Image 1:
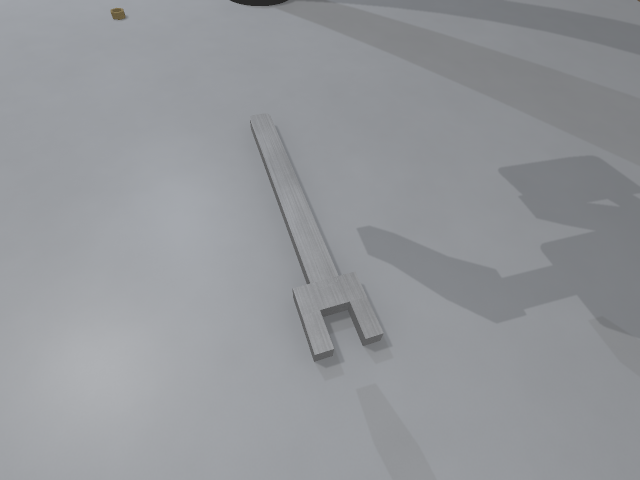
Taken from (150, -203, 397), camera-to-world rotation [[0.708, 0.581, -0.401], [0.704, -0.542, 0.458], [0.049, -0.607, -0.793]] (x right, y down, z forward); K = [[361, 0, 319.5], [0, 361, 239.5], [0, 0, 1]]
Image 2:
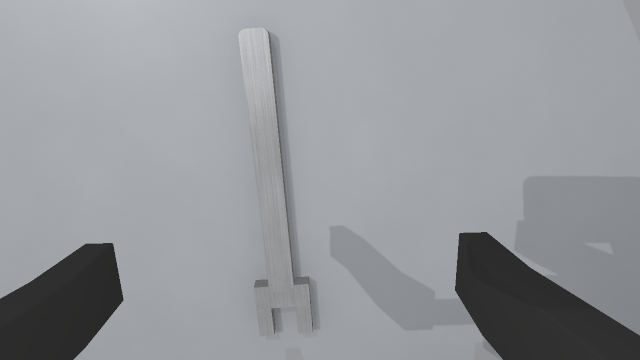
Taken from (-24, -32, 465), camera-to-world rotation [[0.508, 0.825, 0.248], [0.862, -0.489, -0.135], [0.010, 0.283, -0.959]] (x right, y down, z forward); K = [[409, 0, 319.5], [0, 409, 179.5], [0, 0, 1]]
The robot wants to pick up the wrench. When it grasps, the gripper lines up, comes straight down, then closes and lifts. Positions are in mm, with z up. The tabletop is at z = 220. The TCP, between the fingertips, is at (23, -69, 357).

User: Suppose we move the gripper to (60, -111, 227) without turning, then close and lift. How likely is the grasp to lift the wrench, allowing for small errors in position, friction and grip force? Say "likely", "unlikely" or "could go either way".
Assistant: could go either way
